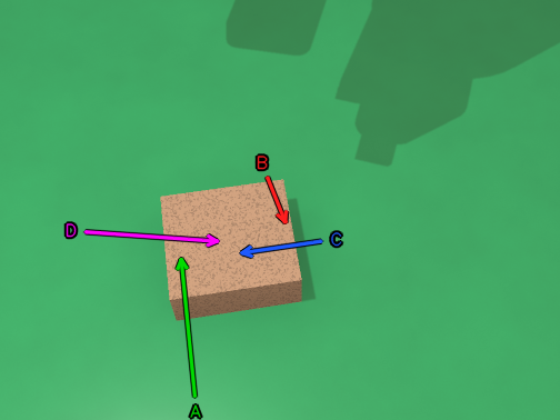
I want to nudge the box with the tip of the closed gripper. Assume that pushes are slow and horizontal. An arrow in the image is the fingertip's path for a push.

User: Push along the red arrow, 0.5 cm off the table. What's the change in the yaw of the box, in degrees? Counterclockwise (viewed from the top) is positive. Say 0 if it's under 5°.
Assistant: -28
